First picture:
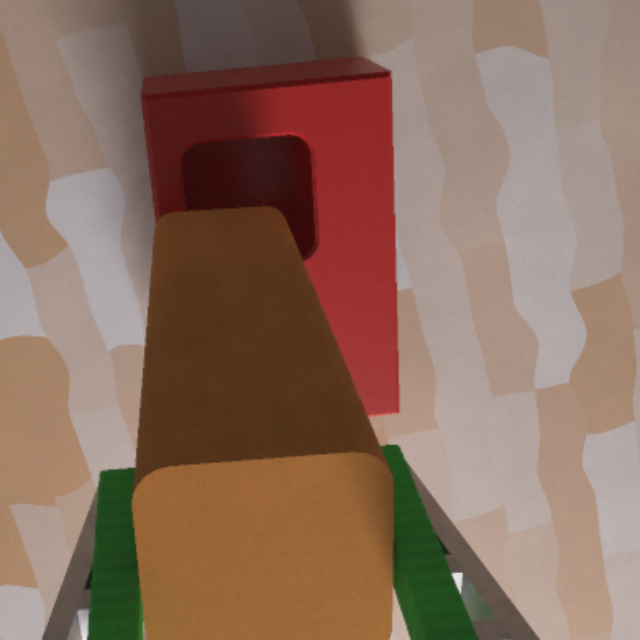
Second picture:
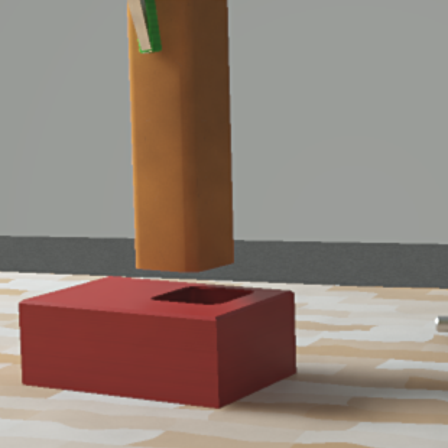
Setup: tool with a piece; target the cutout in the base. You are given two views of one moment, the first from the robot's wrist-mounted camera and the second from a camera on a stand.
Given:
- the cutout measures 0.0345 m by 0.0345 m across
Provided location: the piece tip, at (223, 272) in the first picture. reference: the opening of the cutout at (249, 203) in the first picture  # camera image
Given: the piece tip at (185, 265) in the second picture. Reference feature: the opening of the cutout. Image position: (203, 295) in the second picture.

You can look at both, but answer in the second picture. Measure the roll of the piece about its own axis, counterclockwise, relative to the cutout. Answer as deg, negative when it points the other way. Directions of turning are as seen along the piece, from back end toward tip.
-2
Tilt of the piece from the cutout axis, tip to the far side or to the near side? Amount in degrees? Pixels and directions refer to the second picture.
near side, 1 degree
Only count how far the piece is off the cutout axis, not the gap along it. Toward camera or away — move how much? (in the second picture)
15.7 mm toward the camera.
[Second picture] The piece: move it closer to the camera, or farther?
Closer
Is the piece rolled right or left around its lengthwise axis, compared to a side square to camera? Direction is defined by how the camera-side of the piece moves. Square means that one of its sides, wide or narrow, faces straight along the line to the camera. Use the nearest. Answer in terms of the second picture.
left
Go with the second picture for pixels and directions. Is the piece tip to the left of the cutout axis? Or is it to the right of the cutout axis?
left
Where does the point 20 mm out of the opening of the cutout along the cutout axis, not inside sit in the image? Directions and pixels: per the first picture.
(257, 224)
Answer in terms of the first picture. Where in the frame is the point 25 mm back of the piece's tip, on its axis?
(228, 308)
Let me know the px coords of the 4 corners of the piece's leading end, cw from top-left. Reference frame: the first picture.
(152, 213), (286, 204), (289, 327), (162, 336)
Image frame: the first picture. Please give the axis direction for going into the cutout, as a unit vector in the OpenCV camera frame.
[-0.07, -0.32, 0.94]
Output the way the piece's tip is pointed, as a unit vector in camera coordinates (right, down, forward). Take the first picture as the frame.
[-0.06, -0.33, 0.94]
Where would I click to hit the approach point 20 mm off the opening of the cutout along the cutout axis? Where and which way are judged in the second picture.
(201, 249)
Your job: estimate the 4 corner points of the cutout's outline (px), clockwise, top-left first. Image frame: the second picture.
(147, 299), (191, 285), (257, 290), (216, 305)
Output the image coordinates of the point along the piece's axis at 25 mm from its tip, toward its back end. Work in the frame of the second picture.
(183, 209)
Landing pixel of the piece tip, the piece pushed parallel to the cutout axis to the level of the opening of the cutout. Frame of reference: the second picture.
(186, 289)
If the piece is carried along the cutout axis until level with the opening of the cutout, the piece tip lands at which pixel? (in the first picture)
(220, 258)
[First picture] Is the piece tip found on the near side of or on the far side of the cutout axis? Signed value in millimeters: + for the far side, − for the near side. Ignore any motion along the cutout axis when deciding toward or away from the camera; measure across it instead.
13.1
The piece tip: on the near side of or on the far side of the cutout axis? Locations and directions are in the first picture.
far side
